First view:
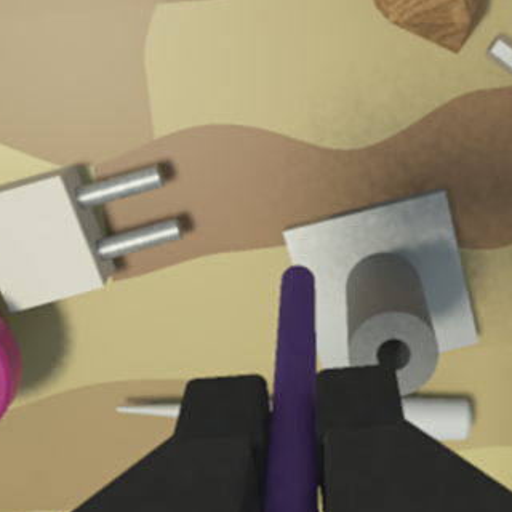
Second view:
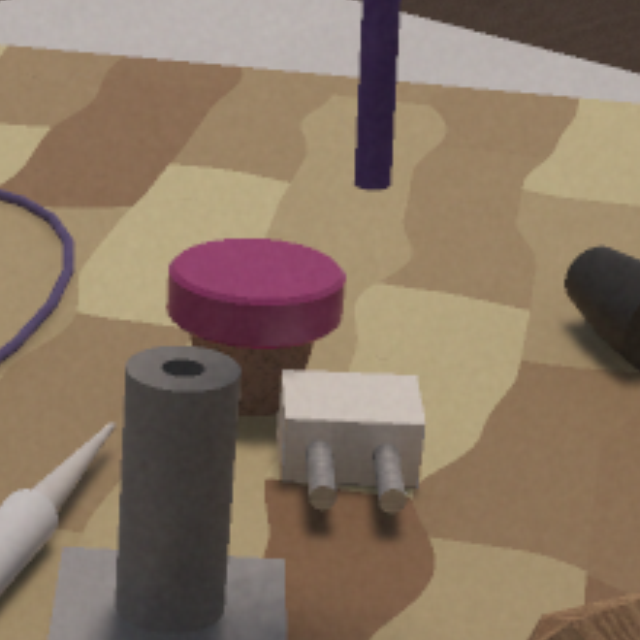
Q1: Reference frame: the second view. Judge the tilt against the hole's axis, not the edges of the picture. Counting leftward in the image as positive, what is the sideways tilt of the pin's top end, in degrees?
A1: 2.6°
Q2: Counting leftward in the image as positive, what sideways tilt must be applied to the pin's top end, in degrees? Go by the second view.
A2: -2.6°
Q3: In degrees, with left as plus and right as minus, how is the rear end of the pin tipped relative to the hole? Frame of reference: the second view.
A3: +2.6°
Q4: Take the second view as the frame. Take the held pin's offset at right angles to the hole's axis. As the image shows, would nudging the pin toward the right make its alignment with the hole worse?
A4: Yes
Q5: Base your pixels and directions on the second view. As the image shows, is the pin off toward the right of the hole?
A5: Yes
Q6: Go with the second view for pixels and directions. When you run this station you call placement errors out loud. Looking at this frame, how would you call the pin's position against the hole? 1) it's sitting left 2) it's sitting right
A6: 2
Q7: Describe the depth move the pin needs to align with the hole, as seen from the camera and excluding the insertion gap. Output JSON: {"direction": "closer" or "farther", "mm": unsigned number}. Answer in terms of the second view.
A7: {"direction": "closer", "mm": 11.5}
